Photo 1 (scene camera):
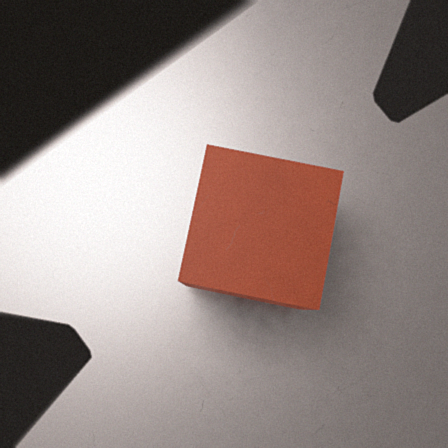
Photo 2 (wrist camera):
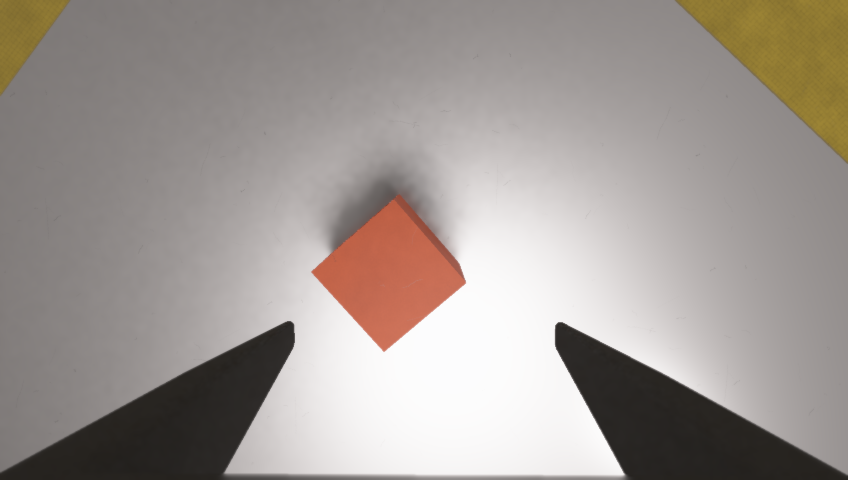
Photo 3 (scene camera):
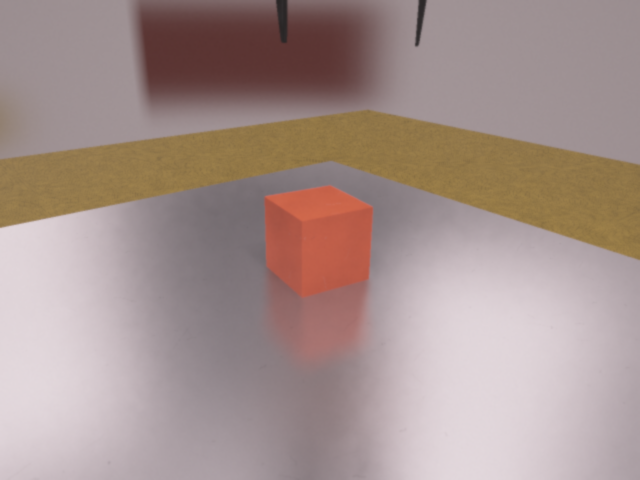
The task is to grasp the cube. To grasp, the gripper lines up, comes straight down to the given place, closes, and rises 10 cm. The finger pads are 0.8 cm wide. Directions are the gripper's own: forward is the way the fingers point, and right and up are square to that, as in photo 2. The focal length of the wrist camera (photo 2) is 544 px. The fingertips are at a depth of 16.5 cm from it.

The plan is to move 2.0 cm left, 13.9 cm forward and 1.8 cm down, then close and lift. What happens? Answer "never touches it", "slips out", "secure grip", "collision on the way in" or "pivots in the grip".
slips out

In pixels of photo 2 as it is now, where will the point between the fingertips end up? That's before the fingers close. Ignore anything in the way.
(388, 289)

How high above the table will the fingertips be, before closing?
1.6 cm

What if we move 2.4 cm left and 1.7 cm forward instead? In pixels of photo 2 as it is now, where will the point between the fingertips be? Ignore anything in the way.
(352, 318)
